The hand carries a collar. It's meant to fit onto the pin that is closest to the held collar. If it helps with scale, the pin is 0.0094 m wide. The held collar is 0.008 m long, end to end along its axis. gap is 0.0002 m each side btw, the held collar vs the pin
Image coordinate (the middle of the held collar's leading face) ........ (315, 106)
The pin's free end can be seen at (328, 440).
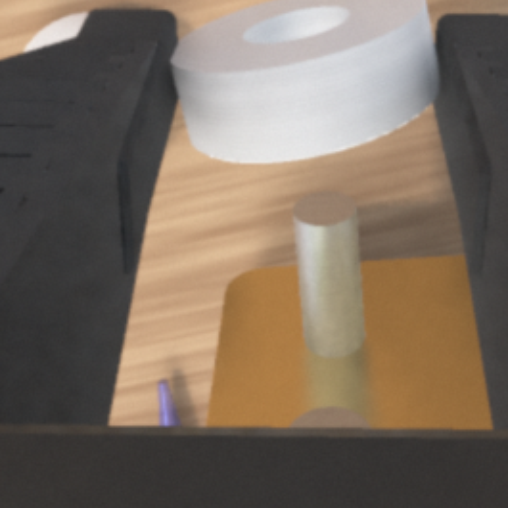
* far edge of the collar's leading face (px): (313, 67)
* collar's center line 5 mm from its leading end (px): (303, 55)
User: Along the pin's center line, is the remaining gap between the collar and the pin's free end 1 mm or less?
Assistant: no
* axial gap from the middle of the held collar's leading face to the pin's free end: 38.2 mm
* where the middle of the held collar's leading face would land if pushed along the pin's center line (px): (342, 439)
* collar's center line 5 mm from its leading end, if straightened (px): (311, 56)
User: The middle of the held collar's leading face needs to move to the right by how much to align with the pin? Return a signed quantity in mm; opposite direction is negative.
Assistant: -1.4
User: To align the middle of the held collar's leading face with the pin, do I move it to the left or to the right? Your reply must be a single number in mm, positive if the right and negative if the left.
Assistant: -1.4
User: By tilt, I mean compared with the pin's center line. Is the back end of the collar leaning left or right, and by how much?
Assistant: Left, 8°
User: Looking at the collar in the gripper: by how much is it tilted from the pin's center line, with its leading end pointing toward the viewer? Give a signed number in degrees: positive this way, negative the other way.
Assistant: 6
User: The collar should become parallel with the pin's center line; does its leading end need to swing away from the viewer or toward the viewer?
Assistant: away
